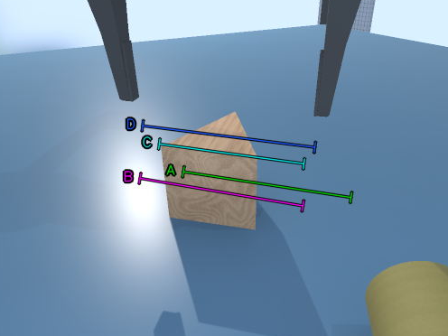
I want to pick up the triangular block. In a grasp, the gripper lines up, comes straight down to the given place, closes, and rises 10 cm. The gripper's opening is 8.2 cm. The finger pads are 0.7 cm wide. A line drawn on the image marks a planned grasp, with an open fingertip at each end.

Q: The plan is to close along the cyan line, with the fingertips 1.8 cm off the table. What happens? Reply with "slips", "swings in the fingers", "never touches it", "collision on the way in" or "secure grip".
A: secure grip
